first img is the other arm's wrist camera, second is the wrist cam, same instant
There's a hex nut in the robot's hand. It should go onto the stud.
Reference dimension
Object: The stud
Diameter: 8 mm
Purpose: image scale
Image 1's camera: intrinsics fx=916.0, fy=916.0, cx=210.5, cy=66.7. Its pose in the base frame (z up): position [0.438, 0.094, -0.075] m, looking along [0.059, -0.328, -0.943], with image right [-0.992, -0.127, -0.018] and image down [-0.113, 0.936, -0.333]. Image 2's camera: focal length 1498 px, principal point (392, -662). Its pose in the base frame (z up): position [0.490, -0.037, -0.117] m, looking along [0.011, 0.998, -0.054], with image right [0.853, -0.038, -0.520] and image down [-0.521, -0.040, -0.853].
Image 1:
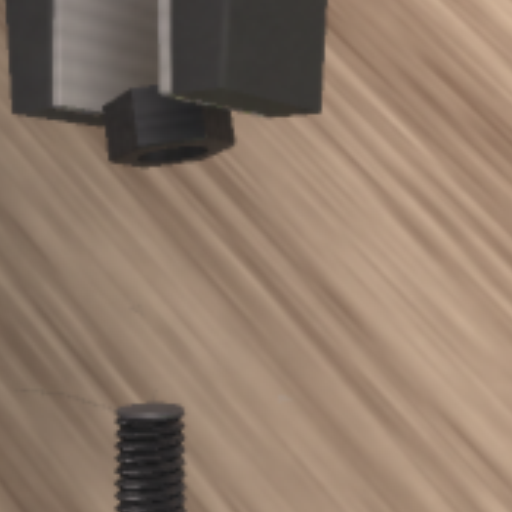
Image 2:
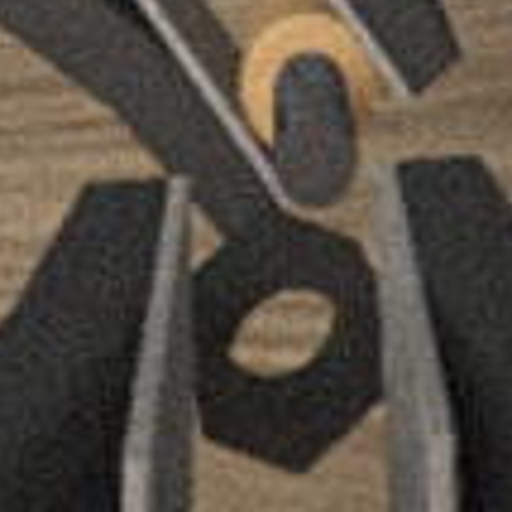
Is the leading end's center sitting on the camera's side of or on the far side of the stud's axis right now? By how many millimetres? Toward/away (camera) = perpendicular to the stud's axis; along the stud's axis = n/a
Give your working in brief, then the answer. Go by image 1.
Image 1: leading end at (172, 154), stud at (149, 408)
Image 2: leading end at (276, 310), stud at (315, 164)
Let g be the gap along the axis, d the offset away from image 1's camera, and s the offset to the right in image 1
s ≈ 2.9 mm
In image 1 it looks 27.3 mm out along the axis: 0.99 g + 0.17 d = 27.3
In image 2 it looks 8.8 mm out along the axis: 0.33 g + 0.81 d + 0.49 s = 8.8
Solving: g = 28.0 mm, d = -2.3 mm
=> camera's side, 2.3 mm

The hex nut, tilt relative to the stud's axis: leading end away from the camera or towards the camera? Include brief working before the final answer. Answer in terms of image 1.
Leading end at (172, 154)
10 mm back along its center line: (162, 72)
If it were straight, that would be at (171, 69)
The difference has a component of 1.5 px away from the camera
At about 1.56 px/mm, that's 1.5 / 1.56 = 1.0 mm
Its rear end leans asin(1.0 / 10) = 6° that way, so its leading end points towards the camera
=> towards

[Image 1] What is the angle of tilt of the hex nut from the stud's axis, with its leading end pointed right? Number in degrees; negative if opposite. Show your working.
Leading end at (172, 154)
10 mm back along its center line: (162, 72)
If it were straight, that would be at (171, 69)
The difference has a component of 9.5 px left
At about 8.5 px/mm, that's 9.5 / 8.5 = 1.1 mm
Its rear end leans asin(1.1 / 10) = 6° that way, so its leading end points right
=> 6

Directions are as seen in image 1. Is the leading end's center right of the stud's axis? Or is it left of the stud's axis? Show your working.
Leading end at (172, 154), stud at (149, 408)
Gap along the axis ≈ 28.1 mm
Pushed straight on, it lands at (176, 411)
Its miss has a component of 26.5 px right
Scale that way ≈ 9.05 px/mm
Offset = 26.5 / 9.05 = 2.9 mm
=> right
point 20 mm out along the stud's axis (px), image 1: (148, 226)
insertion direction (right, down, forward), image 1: [0.02, 0.98, -0.19]
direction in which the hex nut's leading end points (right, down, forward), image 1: [0.14, 0.95, -0.27]
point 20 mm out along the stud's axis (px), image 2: (323, 261)
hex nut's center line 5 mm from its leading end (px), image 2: (287, 345)
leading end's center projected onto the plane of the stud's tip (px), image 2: (275, 164)
